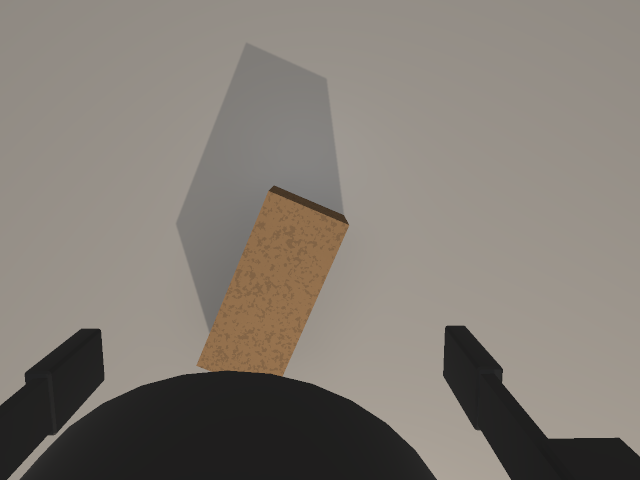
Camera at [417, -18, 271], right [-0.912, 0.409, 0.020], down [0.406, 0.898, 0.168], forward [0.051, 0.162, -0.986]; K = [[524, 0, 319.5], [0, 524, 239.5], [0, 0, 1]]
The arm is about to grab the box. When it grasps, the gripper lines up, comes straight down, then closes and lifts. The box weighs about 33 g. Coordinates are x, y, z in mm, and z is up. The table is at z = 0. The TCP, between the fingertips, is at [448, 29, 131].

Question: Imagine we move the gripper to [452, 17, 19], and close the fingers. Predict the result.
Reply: It's held firmly, and lifts cleanly.

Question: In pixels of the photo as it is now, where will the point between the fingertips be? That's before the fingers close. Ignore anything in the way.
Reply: [272, 248]
